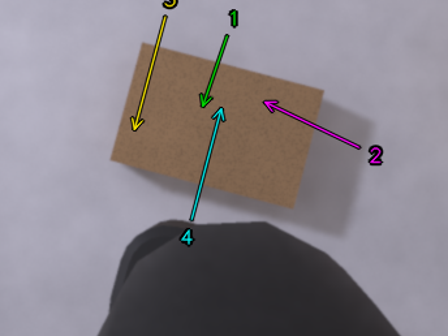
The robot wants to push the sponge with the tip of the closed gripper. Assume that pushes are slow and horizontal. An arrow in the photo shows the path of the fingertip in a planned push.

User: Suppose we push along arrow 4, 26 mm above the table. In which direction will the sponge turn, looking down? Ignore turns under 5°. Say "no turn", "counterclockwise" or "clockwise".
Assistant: no turn
